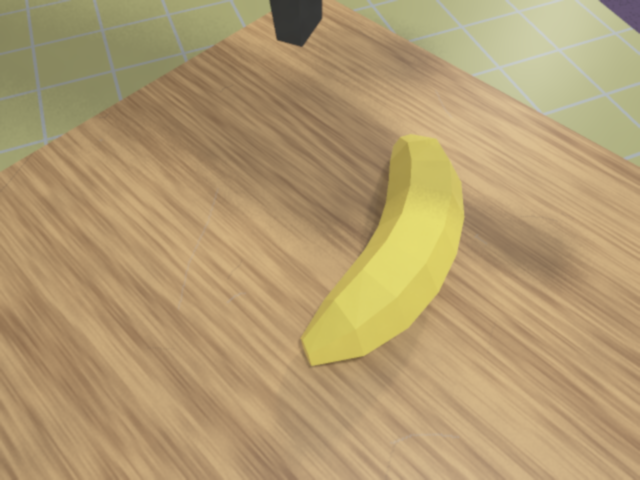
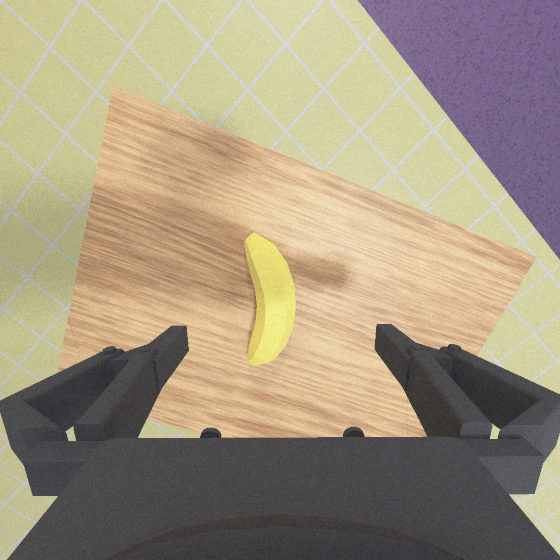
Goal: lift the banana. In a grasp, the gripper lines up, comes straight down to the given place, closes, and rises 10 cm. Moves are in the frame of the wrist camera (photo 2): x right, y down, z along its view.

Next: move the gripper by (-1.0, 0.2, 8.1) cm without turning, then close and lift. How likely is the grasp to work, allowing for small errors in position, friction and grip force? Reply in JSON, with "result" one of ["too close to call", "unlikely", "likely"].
{"result": "likely"}

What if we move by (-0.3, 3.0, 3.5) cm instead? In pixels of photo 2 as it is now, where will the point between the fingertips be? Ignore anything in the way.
(277, 369)

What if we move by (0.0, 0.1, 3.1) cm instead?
(281, 329)

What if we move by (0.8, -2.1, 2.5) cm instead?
(294, 296)

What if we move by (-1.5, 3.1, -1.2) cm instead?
(250, 406)

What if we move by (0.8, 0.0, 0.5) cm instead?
(295, 336)

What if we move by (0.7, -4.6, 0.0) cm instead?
(294, 252)

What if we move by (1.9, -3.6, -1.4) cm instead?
(320, 270)

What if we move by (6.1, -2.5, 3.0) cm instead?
(373, 290)
